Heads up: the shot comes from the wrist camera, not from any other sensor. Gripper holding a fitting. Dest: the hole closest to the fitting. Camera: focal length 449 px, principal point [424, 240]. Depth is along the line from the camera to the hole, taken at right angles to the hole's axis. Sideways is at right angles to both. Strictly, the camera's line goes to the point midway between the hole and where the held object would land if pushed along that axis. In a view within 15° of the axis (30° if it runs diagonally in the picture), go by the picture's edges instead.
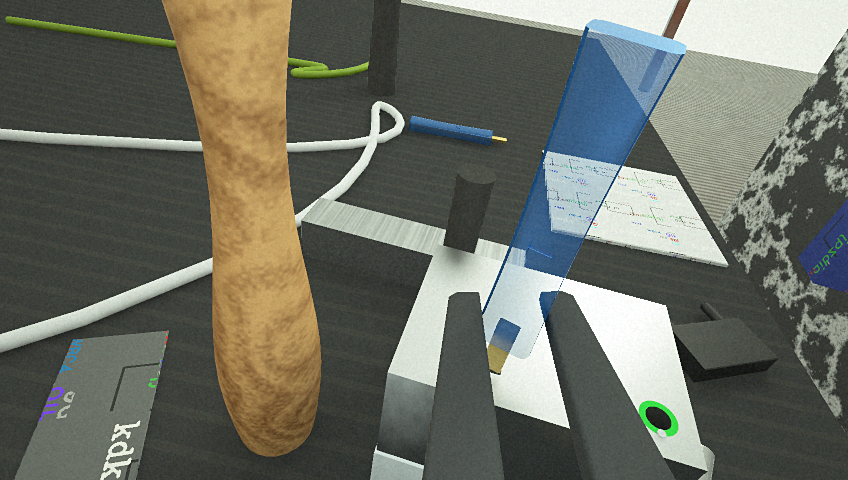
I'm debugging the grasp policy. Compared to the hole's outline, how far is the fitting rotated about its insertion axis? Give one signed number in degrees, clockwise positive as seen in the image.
13.5°

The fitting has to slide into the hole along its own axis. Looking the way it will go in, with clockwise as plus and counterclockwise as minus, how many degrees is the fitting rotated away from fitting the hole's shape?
+13.5°

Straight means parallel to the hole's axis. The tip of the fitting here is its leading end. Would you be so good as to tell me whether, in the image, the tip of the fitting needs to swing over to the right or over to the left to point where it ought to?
It needs to swing 1.9° over to the right.

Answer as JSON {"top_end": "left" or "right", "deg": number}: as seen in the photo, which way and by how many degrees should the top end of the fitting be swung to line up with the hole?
{"top_end": "left", "deg": 1.9}

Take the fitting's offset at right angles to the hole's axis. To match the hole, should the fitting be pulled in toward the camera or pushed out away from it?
Pushed out

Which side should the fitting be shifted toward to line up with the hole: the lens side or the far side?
the far side

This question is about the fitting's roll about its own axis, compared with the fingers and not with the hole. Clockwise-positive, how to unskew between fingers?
-28.9°
